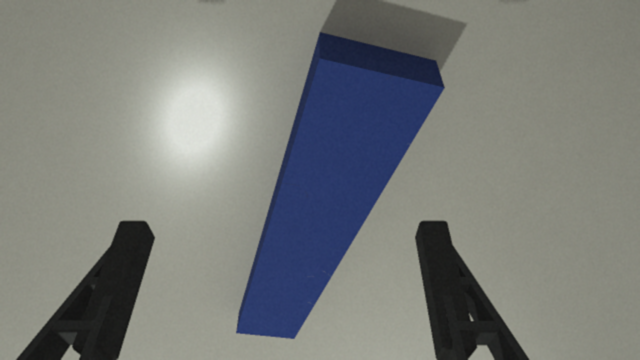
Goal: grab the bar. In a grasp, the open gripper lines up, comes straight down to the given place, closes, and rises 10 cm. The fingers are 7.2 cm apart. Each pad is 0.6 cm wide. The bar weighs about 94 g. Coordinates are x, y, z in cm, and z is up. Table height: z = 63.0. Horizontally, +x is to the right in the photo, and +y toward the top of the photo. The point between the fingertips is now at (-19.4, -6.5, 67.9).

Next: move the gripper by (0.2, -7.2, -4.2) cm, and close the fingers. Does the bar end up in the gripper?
Yes
